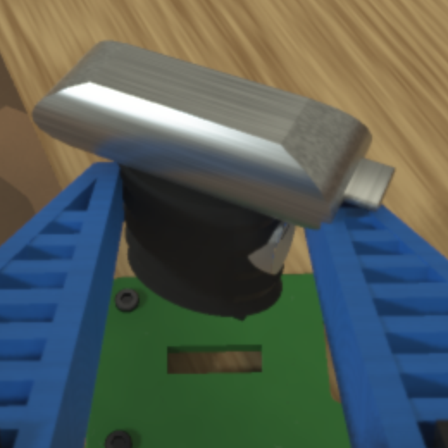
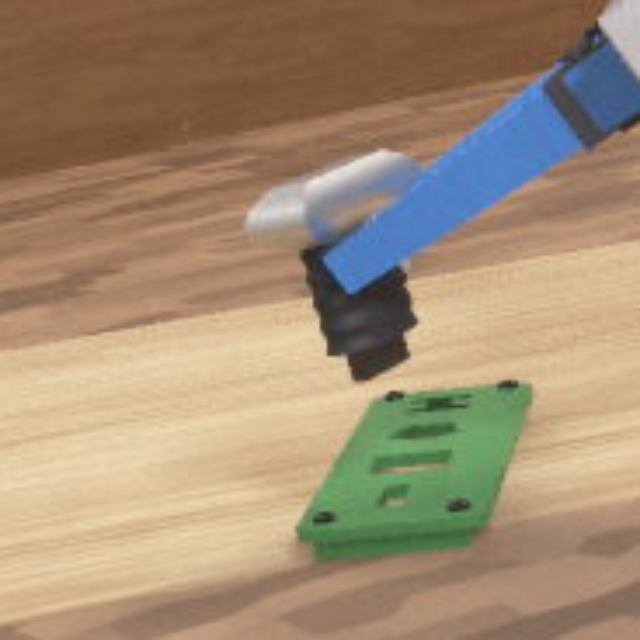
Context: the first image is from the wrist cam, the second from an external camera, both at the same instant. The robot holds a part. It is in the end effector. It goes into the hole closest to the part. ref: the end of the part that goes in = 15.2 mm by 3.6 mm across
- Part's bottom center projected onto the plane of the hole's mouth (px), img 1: [205, 365]
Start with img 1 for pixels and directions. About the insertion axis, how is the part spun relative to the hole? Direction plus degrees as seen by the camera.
CW 26.8°
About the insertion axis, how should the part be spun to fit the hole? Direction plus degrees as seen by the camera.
CCW 26.8°
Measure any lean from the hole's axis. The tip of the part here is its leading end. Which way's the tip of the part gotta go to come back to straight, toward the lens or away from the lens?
Away
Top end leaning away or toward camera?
away
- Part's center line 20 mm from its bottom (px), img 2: [355, 272]
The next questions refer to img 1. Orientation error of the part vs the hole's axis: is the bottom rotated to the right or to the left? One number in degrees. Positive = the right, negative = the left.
+0.3
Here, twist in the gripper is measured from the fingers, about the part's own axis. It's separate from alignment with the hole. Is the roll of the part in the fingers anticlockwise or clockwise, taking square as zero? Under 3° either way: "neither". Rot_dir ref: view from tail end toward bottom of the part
Clockwise
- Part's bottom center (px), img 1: [204, 295]
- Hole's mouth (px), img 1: [214, 359]
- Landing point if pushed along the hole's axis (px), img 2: [398, 496]
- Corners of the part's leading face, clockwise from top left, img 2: [354, 382], [395, 361], [409, 359], [369, 380]
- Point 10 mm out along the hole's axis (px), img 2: [387, 445]
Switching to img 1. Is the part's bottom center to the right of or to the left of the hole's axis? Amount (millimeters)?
Left, 1.6 mm
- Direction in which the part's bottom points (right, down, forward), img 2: [0.26, 0.96, 0.10]
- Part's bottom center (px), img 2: [382, 370]
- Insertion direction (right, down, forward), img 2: [0.12, 0.99, 0.11]
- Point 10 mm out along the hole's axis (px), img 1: [214, 333]
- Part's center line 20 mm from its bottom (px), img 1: [201, 207]
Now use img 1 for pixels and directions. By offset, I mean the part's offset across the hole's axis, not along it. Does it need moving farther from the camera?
Yes.
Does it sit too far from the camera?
No.
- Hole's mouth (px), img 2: [393, 495]
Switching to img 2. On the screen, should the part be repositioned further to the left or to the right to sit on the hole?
It should be repositioned further to the left.
